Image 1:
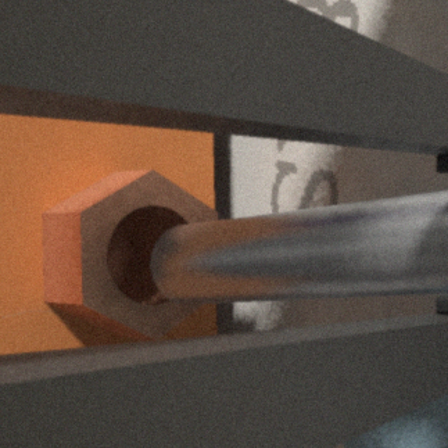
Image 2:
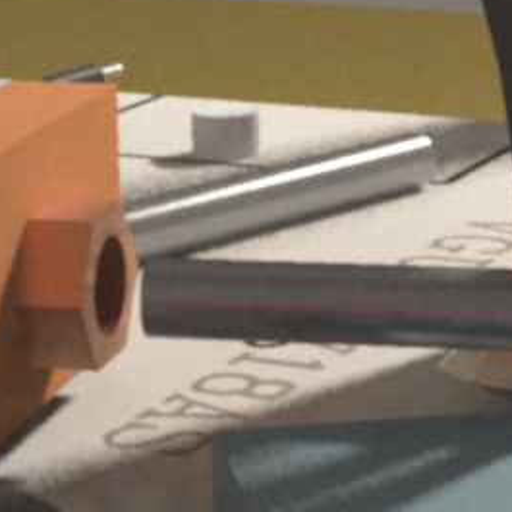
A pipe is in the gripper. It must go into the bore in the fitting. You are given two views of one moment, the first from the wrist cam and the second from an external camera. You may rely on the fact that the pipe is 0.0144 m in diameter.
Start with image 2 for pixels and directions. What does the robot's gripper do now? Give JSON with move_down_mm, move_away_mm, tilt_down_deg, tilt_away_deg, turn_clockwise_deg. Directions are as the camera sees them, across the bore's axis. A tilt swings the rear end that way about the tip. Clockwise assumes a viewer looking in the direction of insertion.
{"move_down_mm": -1.7, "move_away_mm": 1.3, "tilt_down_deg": 1, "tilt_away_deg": -4, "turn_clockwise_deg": 0}
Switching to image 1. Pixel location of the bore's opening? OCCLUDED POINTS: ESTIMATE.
(155, 255)
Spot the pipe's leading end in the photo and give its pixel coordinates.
(187, 264)
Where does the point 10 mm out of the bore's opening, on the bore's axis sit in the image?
(188, 255)
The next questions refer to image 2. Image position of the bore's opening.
(110, 285)
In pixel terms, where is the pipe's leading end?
(149, 297)
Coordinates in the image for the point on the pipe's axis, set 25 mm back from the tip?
(287, 302)
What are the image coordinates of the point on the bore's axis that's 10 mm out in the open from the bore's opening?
(163, 288)
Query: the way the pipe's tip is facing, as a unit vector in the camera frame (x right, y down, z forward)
[-0.98, 0.00, 0.21]
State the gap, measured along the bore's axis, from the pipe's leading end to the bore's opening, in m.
0.0079
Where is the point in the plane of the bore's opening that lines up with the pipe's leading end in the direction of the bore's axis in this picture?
(107, 295)
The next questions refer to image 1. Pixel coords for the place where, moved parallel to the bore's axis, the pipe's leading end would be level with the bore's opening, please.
(161, 264)
